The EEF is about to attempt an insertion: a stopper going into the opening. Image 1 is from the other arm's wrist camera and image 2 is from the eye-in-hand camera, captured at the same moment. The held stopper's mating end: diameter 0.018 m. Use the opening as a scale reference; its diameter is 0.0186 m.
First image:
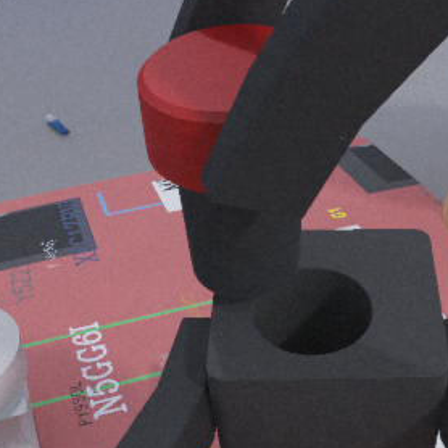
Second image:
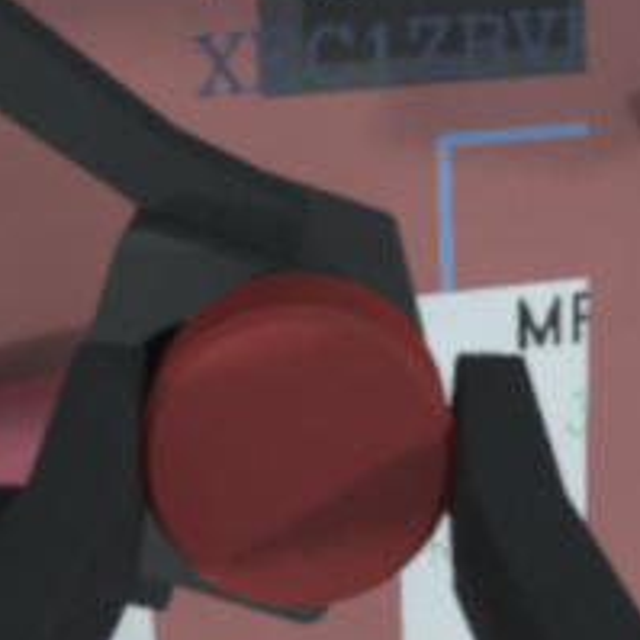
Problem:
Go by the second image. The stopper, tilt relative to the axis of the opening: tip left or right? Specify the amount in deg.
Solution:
0 degrees
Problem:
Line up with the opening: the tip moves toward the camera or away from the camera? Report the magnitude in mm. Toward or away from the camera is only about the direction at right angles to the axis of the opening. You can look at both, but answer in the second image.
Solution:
away, 8.7 mm
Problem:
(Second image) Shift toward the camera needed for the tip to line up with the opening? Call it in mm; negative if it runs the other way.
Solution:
-8.7
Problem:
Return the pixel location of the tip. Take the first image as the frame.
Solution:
(246, 259)
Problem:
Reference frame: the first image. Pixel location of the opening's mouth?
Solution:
(312, 309)
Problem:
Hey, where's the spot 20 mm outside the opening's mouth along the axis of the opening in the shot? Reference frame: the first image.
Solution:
(311, 207)
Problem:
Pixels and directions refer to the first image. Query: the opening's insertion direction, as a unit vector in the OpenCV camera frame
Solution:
[-0.05, 0.68, 0.73]
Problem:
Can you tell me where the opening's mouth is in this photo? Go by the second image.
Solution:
(206, 406)
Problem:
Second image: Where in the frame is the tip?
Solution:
(302, 346)
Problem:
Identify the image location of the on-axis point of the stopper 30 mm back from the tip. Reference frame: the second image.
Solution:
(298, 445)
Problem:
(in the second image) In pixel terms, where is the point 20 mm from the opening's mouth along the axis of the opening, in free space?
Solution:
(192, 473)
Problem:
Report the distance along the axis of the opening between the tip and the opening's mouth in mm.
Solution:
4.2 mm
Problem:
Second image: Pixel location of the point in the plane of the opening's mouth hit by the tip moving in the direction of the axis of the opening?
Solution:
(302, 335)
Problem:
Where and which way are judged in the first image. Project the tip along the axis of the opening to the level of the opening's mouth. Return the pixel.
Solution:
(247, 279)
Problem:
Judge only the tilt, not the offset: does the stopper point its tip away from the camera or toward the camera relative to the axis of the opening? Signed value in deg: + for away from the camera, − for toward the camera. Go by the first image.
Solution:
0
